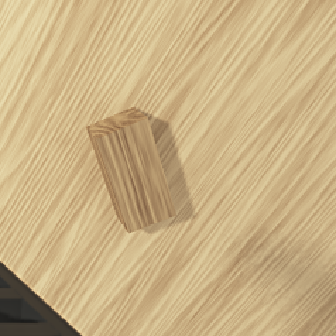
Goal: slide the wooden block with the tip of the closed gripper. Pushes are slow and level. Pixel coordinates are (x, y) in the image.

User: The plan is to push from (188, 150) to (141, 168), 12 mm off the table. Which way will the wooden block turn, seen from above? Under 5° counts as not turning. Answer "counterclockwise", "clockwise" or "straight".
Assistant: straight
